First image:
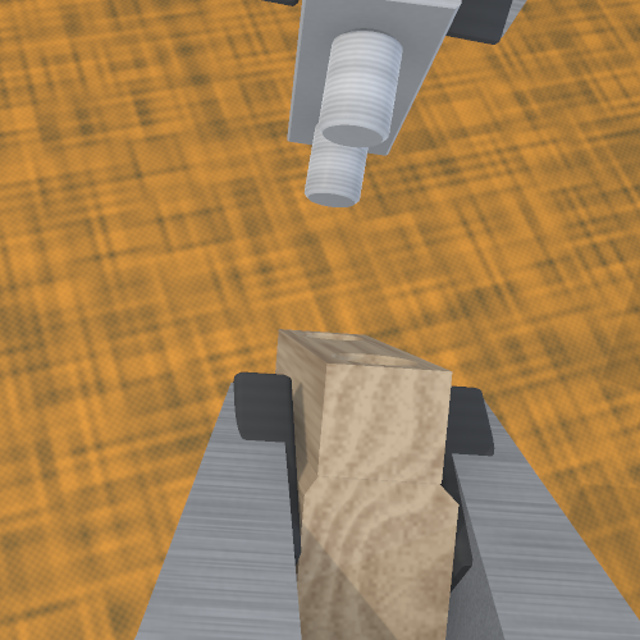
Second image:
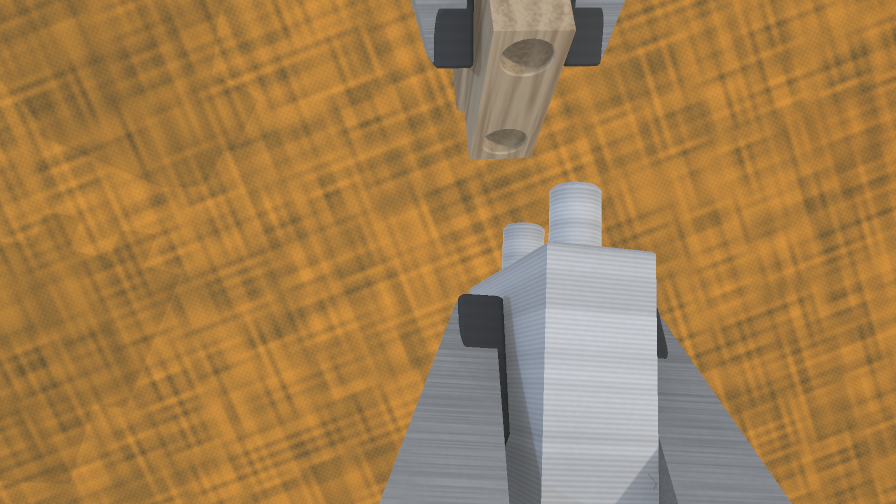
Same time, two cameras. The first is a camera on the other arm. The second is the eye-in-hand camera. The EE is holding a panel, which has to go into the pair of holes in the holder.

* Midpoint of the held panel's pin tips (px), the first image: (340, 172)
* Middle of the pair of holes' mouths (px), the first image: (349, 346)
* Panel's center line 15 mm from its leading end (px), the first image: (358, 61)
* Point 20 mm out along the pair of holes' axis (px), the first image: (362, 191)
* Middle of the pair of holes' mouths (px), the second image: (514, 104)
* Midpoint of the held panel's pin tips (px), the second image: (546, 209)
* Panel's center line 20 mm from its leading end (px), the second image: (544, 324)
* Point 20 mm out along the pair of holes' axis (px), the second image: (527, 199)
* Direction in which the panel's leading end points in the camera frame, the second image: [0.05, -0.98, 0.21]
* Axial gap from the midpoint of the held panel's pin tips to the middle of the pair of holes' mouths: 22.2 mm
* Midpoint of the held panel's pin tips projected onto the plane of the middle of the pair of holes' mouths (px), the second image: (531, 103)
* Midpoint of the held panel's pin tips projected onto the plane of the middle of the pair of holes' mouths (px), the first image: (325, 344)
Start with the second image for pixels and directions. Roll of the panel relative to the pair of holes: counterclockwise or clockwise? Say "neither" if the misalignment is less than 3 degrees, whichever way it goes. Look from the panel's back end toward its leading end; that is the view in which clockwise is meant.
Clockwise
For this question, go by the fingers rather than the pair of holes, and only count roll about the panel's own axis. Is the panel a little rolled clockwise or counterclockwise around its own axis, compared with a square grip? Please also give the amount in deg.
7 degrees clockwise
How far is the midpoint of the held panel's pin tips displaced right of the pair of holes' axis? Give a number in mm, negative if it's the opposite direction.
3.0
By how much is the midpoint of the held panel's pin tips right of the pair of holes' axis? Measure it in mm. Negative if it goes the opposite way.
3.0
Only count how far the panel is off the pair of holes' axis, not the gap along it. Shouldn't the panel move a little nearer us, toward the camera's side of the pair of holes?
Yes
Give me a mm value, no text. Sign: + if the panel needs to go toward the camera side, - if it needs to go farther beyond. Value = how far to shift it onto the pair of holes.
0.8
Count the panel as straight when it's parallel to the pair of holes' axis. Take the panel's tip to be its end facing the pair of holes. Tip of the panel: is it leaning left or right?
Right.
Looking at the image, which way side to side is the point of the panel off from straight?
Right
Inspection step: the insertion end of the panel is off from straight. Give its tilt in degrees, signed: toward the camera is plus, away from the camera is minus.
9°
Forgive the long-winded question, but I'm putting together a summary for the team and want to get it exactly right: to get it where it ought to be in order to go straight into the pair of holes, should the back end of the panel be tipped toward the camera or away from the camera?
Toward
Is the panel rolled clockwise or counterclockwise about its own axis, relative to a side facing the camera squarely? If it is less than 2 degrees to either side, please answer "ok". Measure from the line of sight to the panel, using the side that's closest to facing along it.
Clockwise
